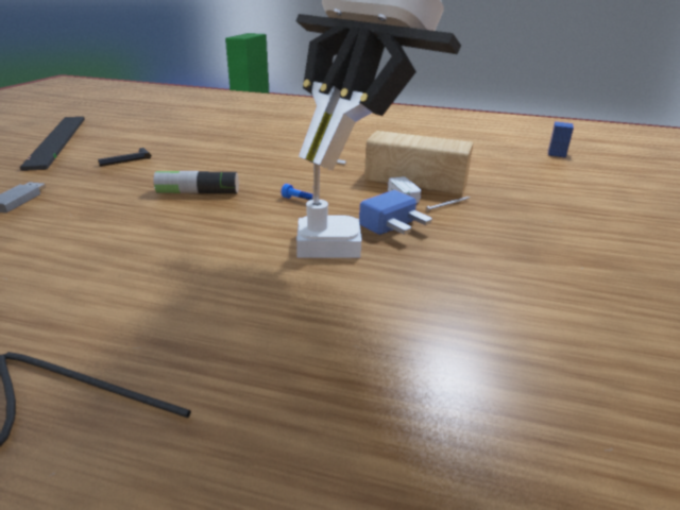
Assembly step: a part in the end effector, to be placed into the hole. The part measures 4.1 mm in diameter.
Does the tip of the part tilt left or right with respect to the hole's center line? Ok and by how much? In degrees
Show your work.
Tip at (316, 202)
20 mm back along its center line: (316, 173)
If it were straight, that would be at (316, 172)
The difference has a component of 0.6 px right
At about 1.6 px/mm, that's 0.6 / 1.6 = 0.4 mm
Its top leans asin(0.4 / 20) = 1° that way, so its tip points left
Answer: 1° left

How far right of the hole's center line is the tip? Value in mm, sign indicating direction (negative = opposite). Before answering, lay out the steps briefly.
Tip at (316, 202), hole at (317, 203)
Gap along the axis ≈ 0.2 mm
Pushed straight in, it lands at (316, 202)
Its miss has a component of 1.2 px left
Scale that way ≈ 1.55 px/mm
Offset = 1.2 / 1.55 = 0.8 mm
Answer: -0.8

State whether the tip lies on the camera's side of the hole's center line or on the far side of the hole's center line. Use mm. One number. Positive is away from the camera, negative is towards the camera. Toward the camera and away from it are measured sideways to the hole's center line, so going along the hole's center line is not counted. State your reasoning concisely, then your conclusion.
Tip at (316, 202), hole at (317, 203)
Gap along the axis ≈ 0.2 mm
Pushed straight in, it lands at (316, 202)
Its miss has a component of 1.4 px away from the camera
Scale that way ≈ 0.64 px/mm
Offset = 1.4 / 0.64 = 2.2 mm
Answer: 2.2
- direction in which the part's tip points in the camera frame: [-0.05, 0.86, 0.51]
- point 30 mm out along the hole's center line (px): (317, 159)
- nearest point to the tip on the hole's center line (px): (317, 203)
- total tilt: 2°
